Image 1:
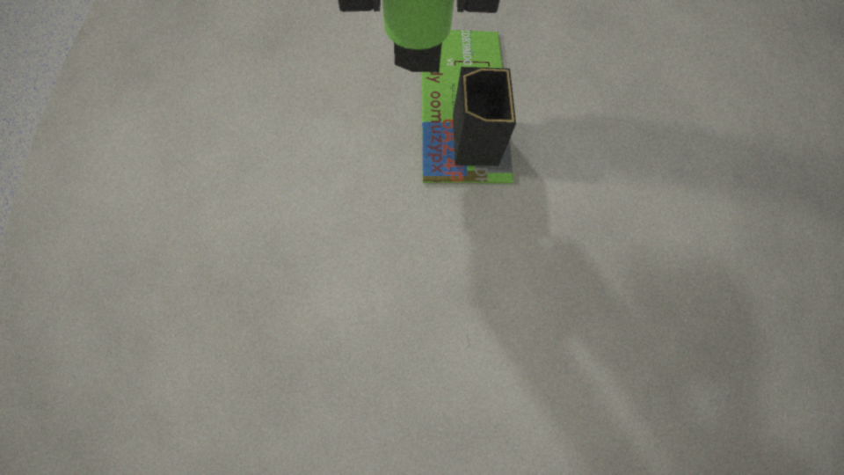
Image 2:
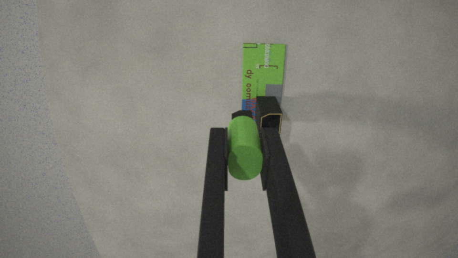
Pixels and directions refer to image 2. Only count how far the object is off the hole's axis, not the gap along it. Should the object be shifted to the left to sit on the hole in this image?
No
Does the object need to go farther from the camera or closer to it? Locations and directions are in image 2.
Farther from the camera, by 14.1 mm.
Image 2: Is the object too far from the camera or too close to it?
Too close to the camera, by 14.1 mm.
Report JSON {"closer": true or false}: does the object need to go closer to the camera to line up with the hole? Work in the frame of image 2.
{"closer": false}
